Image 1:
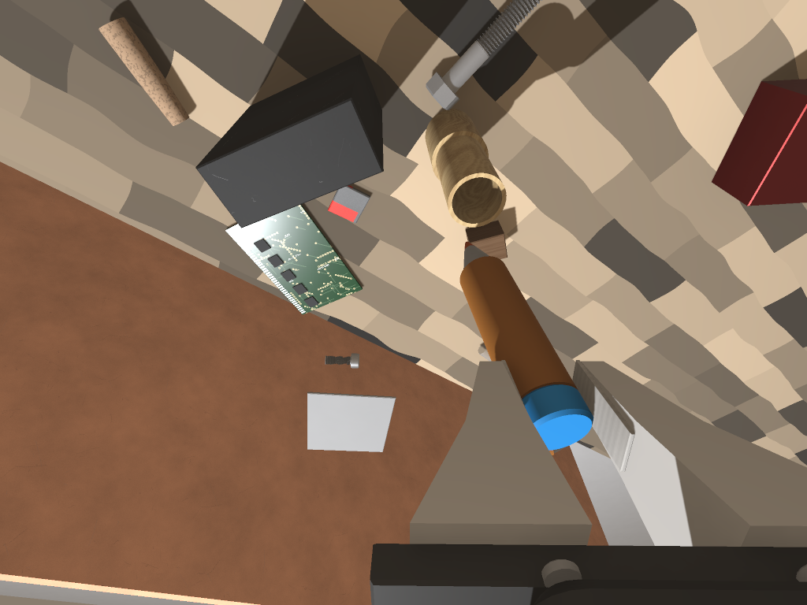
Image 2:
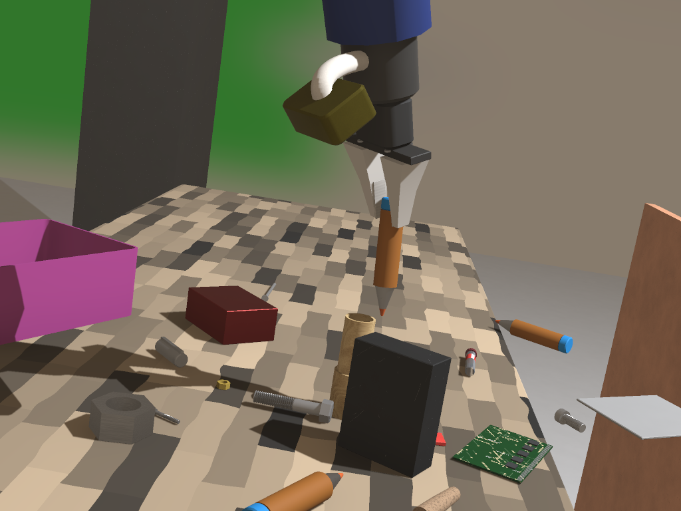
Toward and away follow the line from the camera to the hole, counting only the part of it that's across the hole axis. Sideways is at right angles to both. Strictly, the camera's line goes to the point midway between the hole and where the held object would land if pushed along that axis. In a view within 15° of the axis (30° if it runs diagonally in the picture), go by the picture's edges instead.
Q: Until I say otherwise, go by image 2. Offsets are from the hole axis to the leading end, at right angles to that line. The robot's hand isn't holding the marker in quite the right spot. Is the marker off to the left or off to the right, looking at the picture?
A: It's off to the right.

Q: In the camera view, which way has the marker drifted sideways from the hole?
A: To the right

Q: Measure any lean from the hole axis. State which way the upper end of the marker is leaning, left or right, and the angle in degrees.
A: Left, 4 degrees

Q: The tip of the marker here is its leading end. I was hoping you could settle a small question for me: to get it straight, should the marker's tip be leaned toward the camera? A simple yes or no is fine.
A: No

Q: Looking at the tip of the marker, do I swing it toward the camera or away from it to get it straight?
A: Away

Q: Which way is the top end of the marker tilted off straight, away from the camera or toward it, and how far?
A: Away from the camera, 4 degrees

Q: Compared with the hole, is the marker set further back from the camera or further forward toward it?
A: Further back

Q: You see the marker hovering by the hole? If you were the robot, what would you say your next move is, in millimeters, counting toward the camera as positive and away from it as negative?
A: +10.2 mm

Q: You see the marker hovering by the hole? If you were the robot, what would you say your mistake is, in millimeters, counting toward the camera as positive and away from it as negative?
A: -10.2 mm
